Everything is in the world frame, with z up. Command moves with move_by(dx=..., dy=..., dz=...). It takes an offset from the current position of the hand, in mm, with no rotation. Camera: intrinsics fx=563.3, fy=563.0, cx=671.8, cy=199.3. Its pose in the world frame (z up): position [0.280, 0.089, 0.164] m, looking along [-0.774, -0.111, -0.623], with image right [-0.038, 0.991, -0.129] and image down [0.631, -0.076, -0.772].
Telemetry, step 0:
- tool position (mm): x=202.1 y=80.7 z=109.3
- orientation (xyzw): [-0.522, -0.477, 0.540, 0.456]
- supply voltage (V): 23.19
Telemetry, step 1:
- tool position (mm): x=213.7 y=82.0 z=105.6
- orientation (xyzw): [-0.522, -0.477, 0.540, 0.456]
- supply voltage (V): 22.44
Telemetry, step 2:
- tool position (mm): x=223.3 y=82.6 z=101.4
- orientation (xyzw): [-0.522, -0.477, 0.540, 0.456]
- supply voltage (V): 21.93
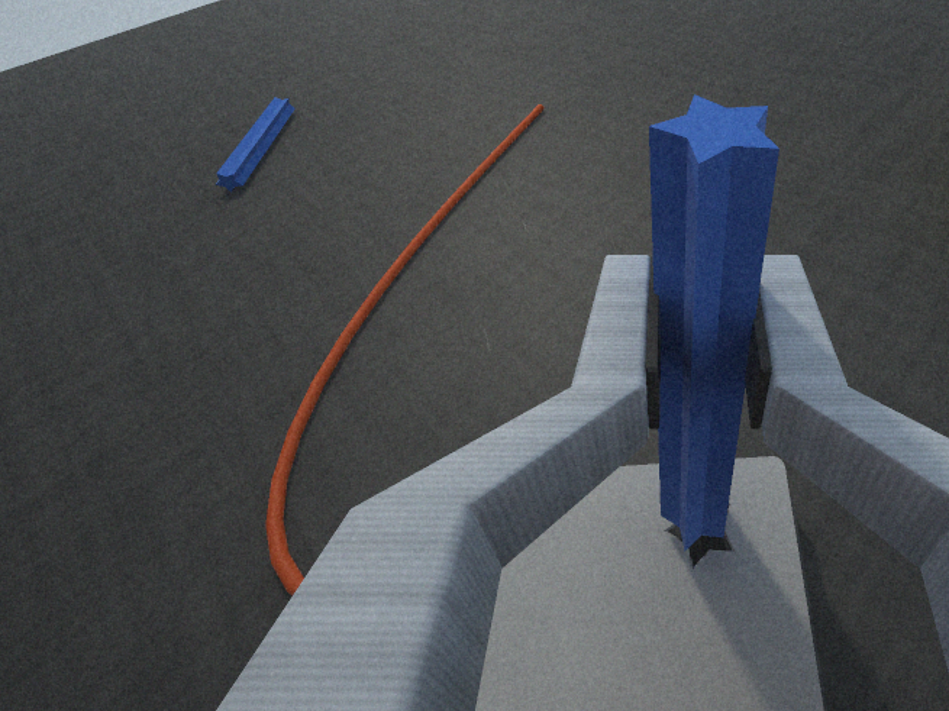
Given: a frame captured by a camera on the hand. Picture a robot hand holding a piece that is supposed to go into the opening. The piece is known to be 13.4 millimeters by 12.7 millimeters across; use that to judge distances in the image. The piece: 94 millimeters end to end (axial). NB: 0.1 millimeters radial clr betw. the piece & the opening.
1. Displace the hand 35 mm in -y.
move_by(dx=0.0, dy=-35.0, dz=0.0)
